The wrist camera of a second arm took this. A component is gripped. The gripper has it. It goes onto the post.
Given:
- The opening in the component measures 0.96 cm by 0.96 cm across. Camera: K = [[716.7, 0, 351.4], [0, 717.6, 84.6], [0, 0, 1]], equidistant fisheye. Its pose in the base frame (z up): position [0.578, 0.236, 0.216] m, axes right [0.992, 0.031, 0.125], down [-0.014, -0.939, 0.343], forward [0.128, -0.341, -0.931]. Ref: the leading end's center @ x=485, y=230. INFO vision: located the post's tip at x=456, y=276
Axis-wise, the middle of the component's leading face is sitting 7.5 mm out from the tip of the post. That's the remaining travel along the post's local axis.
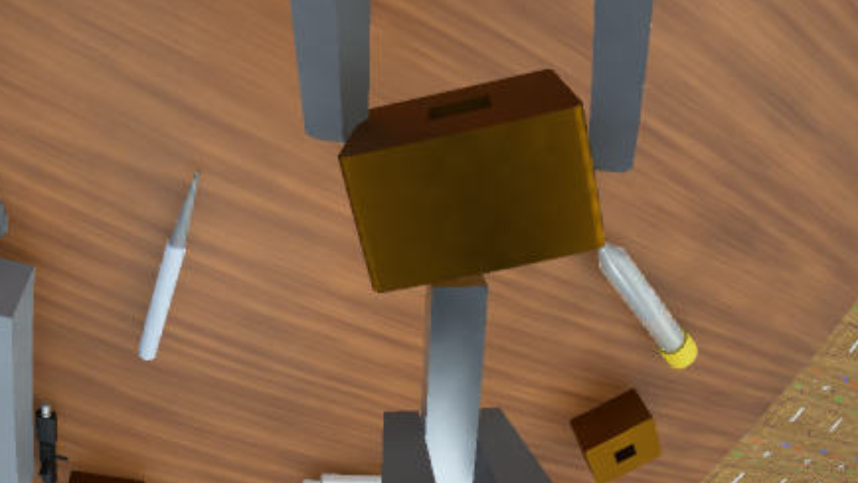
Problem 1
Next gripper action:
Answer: Tilt the component's tail end 13.6° right and 3.8° to the far side, pivoting on its leading end. Twist it 8.5° counterclockwise, as seen from its tail end. Move the component 4.2 mm left and 1.0 mm to the near side. Then push it straight on.
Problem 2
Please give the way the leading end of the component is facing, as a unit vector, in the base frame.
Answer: [0.24, -0.94, 0.24]
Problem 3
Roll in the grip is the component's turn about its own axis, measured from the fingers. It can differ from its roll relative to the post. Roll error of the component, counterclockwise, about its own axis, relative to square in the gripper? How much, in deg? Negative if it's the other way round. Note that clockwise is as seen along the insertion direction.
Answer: 16.8
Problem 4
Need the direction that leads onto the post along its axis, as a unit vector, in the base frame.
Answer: [0.00, -0.97, 0.24]
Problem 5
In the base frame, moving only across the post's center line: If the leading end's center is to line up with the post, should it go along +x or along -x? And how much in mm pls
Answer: 4.3 mm -x
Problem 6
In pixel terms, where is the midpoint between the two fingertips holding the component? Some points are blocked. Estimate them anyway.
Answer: x=468, y=148
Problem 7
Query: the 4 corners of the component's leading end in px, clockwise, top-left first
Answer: x=392, y=215, x=571, y=177, x=608, y=247, x=371, y=295
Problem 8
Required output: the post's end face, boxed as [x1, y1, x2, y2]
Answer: [426, 266, 488, 287]
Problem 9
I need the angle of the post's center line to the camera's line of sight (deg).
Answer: 68.6
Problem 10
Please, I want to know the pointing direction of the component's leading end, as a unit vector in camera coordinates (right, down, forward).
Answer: [0.24, 0.96, 0.13]
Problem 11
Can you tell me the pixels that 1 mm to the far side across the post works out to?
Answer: 2.3
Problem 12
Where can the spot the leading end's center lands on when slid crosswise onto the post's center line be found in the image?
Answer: x=458, y=231
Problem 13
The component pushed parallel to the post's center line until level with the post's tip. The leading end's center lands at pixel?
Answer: x=483, y=275
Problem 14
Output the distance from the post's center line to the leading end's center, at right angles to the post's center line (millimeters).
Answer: 4.3
